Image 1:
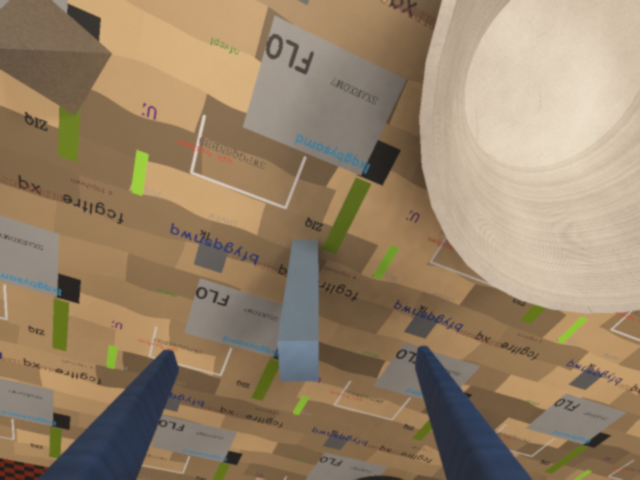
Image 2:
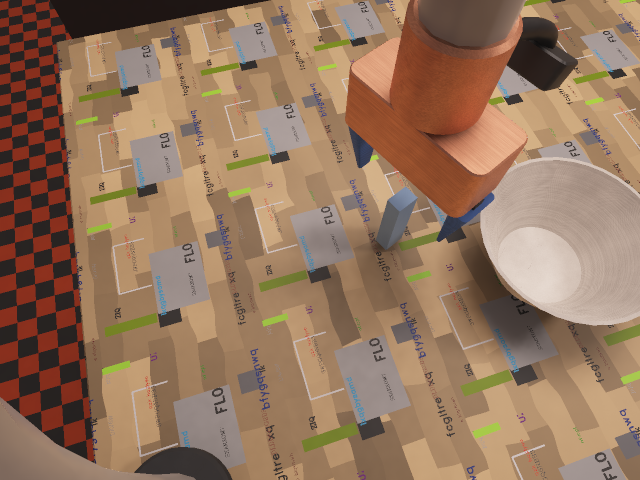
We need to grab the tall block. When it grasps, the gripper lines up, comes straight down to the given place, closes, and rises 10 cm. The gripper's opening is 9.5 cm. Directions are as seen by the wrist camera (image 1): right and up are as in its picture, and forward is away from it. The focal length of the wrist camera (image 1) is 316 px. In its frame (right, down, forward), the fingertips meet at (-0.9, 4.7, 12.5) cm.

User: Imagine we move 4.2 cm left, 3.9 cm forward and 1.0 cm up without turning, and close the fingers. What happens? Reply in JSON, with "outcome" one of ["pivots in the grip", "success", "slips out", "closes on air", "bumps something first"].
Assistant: {"outcome": "bumps something first"}
